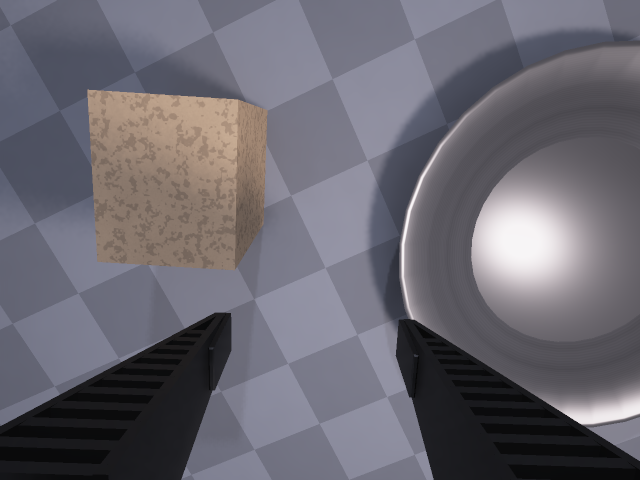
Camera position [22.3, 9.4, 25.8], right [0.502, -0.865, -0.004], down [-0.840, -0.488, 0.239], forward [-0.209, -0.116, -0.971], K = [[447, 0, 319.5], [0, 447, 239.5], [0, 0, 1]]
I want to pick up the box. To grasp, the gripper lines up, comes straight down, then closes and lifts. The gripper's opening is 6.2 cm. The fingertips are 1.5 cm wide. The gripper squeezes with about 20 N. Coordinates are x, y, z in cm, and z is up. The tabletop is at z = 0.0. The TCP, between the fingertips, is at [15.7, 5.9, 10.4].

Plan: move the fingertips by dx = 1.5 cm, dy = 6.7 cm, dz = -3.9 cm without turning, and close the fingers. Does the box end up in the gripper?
No

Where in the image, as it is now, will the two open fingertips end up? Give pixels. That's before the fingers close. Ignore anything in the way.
[129, 192] and [271, 197]

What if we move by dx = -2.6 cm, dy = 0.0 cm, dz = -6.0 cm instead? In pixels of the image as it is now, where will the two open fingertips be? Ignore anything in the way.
[231, 320] and [351, 324]

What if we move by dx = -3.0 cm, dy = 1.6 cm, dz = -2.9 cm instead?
[181, 339] and [320, 344]

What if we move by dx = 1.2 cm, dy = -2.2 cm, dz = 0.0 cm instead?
[298, 333] and [463, 339]

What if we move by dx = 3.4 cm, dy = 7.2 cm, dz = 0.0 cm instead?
[90, 154] and [273, 161]
